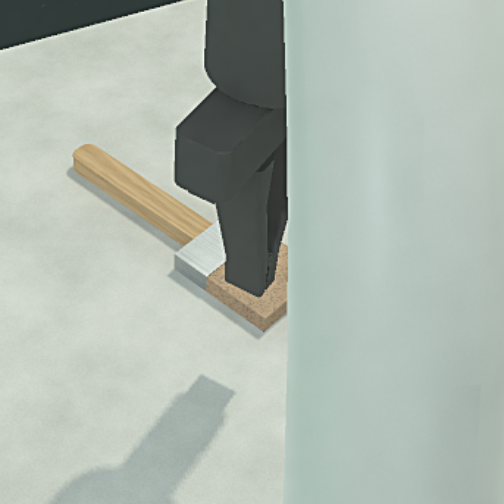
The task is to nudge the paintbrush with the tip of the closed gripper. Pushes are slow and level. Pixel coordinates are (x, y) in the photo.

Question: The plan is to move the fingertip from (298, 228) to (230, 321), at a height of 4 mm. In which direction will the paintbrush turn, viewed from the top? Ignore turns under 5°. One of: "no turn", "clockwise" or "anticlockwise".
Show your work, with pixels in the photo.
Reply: In the photo, it goes mostly down.
The center of mass is at (205, 239).
The push's line passes right of the center of mass.
Pushing down, right of the center of mass, turns it clockwise.
Answer: clockwise
